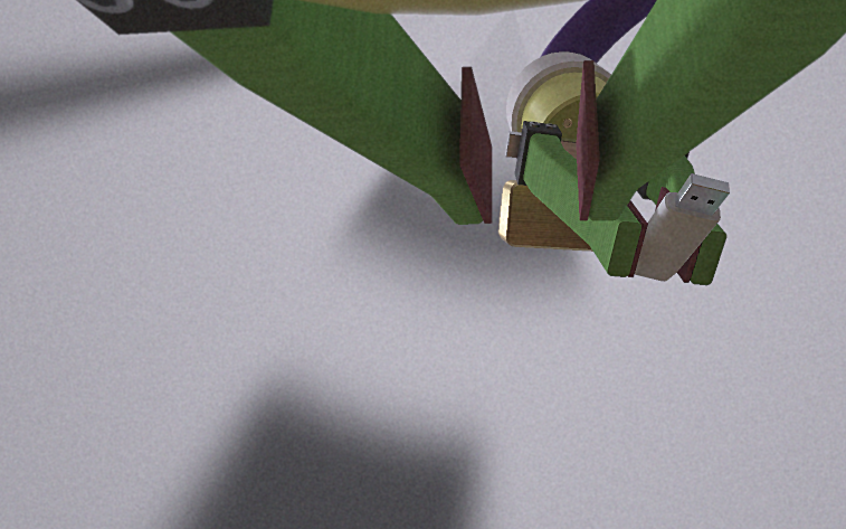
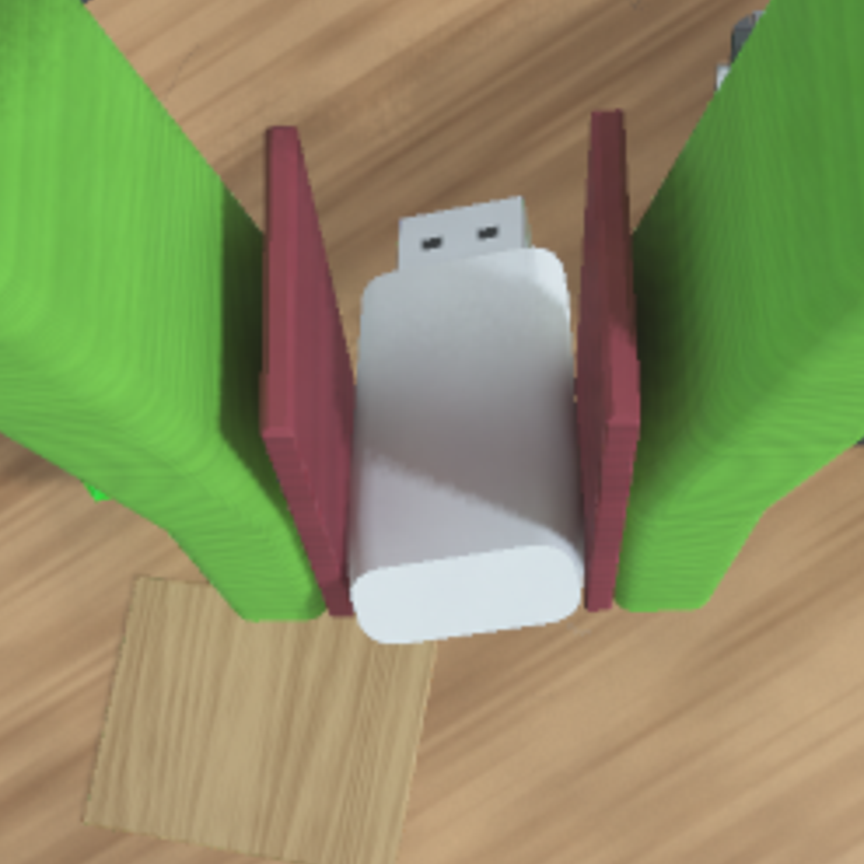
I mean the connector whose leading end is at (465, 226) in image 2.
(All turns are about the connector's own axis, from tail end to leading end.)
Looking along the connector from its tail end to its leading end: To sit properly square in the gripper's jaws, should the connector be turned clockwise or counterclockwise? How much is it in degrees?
9° clockwise
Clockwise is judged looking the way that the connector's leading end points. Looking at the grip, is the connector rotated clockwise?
No
